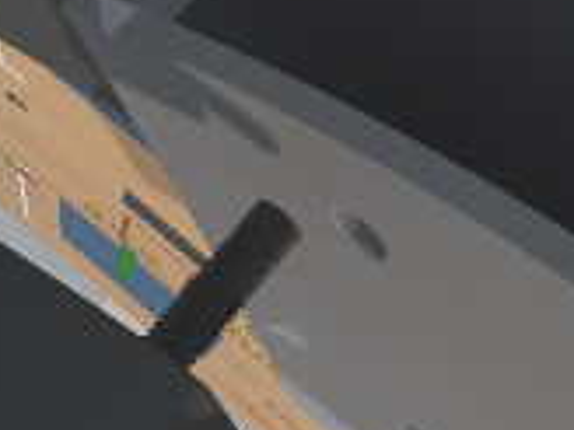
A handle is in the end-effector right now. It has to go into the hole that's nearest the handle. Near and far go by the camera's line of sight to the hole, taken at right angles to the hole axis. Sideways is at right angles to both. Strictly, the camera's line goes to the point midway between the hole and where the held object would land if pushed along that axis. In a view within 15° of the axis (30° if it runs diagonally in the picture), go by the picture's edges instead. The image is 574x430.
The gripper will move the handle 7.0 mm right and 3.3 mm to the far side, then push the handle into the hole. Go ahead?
Yes. It's already straight, so go ahead.
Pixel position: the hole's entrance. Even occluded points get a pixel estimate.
(359,233)
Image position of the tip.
(280,219)
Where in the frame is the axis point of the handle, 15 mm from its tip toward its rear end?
(188,327)
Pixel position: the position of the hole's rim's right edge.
(383,256)
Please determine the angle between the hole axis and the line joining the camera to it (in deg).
70.4 degrees
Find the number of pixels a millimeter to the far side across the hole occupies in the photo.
3.1
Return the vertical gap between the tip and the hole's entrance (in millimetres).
5.7 mm
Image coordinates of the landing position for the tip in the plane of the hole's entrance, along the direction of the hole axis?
(314,179)
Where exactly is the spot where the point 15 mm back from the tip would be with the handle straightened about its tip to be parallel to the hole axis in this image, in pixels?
(187,326)
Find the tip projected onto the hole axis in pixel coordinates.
(326,272)
